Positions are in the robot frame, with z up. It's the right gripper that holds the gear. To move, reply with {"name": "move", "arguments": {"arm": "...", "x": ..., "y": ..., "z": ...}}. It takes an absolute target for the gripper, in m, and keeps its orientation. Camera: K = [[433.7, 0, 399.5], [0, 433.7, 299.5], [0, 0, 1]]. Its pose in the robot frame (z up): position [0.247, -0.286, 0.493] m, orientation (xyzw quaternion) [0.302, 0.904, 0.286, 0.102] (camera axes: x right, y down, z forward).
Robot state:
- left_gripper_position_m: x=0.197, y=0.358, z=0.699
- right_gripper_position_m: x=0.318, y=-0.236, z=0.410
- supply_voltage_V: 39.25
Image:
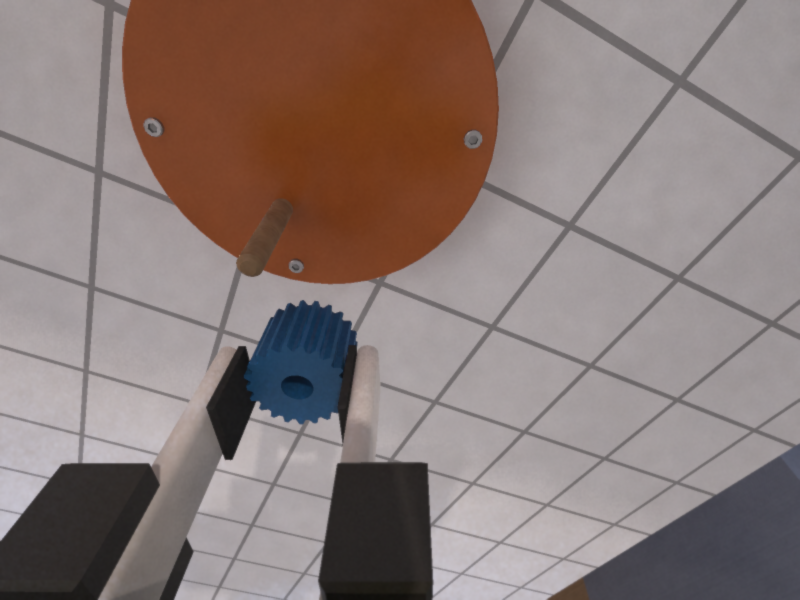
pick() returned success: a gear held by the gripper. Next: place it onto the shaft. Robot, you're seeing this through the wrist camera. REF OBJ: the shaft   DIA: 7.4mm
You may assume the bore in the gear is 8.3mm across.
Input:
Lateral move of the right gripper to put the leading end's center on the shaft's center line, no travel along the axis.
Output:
{"name": "move", "arguments": {"arm": "right", "x": 0.317, "y": -0.263, "z": 0.410}}
